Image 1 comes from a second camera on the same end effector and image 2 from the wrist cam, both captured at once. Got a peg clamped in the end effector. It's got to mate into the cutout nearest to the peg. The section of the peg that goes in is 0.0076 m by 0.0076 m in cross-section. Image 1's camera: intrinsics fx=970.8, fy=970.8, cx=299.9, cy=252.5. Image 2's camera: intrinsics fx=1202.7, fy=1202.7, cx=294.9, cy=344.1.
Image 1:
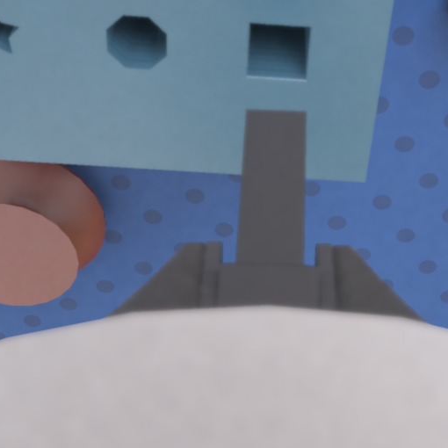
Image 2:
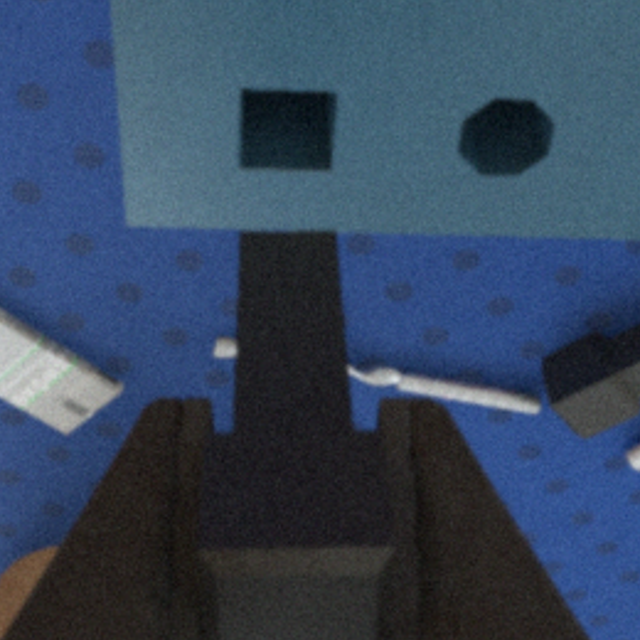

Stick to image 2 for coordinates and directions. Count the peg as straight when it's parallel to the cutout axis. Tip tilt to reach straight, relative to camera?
8.8° toward the camera.
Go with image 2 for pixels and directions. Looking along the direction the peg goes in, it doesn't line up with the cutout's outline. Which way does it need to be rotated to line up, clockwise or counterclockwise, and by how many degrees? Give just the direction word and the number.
clockwise 2.4
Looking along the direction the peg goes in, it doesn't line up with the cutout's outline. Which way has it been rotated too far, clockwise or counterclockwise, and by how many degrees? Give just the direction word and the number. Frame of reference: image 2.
counterclockwise 2.4
